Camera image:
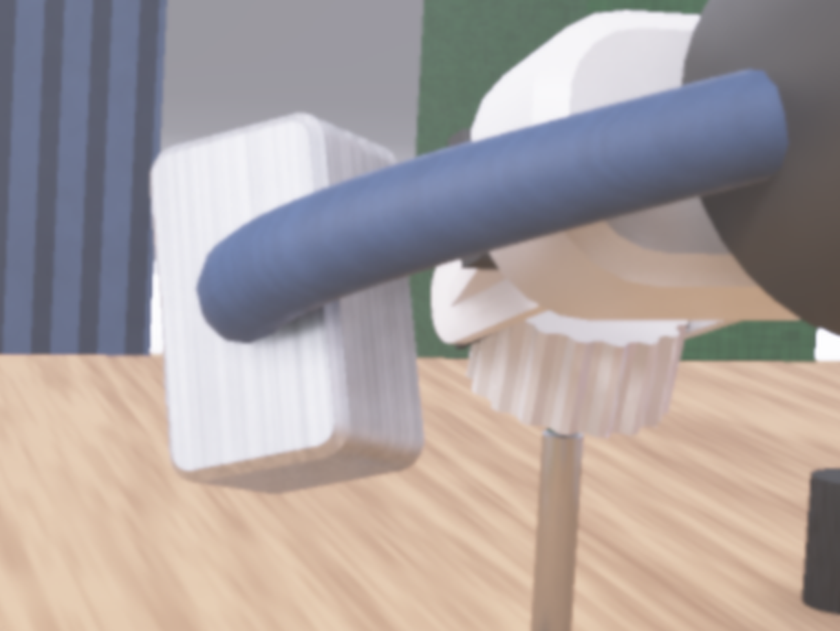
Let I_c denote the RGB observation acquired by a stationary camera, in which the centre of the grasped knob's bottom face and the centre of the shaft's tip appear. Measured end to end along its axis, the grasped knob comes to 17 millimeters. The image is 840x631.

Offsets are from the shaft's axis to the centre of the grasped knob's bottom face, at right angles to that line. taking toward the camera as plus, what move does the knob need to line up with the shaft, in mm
-4 mm

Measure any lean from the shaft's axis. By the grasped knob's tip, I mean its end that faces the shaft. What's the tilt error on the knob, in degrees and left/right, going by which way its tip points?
7° left

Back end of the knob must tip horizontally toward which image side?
Left

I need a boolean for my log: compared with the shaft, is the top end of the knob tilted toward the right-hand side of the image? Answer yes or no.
yes

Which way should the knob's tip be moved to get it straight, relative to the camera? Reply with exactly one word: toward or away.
toward
